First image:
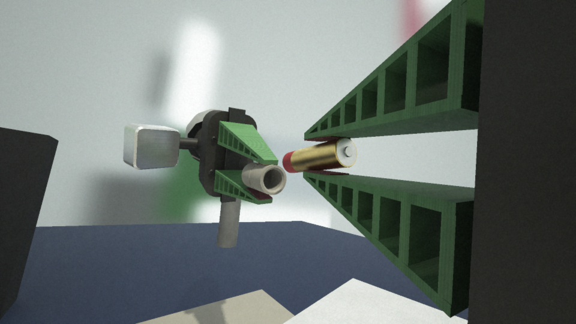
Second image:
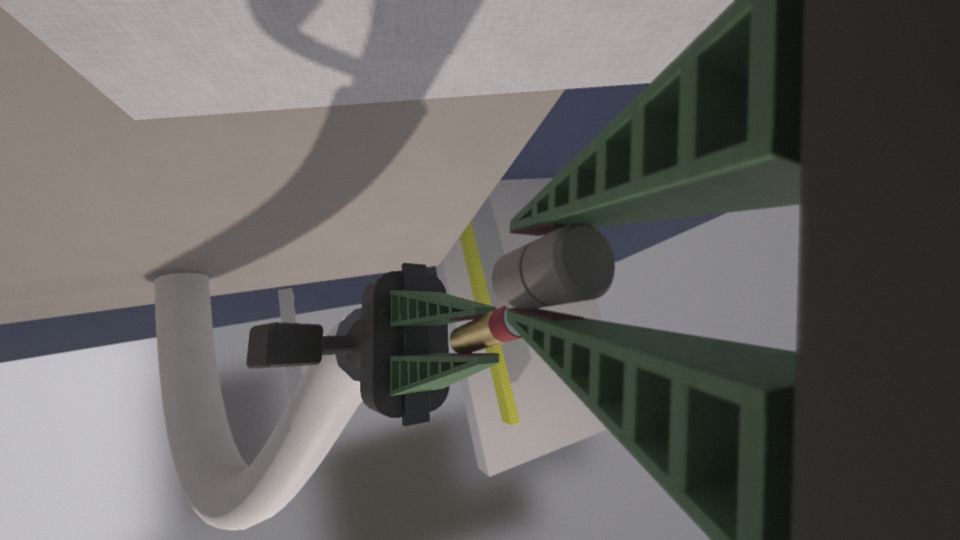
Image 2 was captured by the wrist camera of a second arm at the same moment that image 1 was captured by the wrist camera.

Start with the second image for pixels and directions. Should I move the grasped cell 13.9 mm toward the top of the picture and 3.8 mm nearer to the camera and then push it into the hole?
Not yet. Tilt the grasped cell's tail end 8° toward the top of the picture and 6° further from the camera, pivoting on its tip. Then make that move, and guide it straight in.
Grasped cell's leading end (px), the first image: (291, 162)
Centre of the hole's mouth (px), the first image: (273, 180)
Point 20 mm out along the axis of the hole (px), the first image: (290, 184)
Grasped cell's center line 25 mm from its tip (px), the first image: (313, 158)
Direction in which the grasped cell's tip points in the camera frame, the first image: [-0.50, 0.10, 0.86]
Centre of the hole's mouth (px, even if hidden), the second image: (518, 280)
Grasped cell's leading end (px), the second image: (518, 319)
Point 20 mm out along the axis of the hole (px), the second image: (492, 288)
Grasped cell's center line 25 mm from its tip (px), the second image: (486, 331)
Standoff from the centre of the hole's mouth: 11.8 mm
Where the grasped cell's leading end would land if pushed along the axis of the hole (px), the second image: (535, 317)
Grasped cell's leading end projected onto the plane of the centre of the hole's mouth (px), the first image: (282, 161)

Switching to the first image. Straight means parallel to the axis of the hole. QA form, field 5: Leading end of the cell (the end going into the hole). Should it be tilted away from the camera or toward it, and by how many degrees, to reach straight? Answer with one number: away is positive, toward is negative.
-6°

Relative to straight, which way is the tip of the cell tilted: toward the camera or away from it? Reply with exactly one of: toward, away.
away

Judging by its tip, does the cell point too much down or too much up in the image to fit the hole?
down

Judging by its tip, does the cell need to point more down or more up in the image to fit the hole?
up
